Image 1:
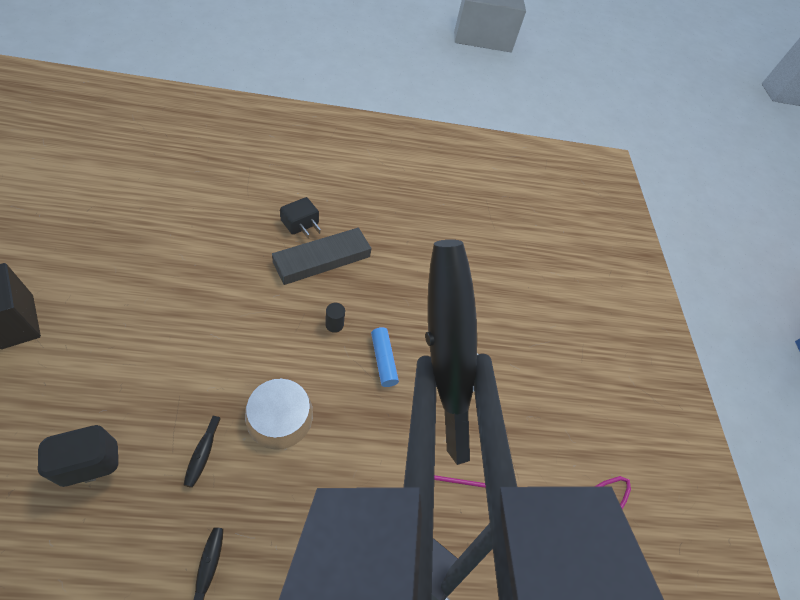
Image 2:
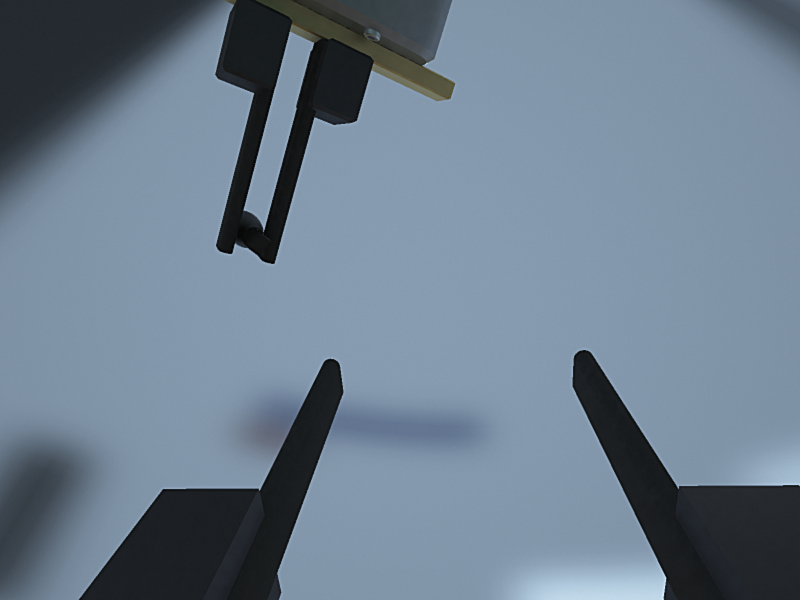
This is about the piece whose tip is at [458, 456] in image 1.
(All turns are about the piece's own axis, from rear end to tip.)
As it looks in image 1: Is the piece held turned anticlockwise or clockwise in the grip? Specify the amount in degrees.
24 degrees anticlockwise

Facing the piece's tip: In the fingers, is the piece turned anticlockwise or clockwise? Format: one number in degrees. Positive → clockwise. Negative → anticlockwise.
24

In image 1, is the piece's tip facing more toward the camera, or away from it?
Away
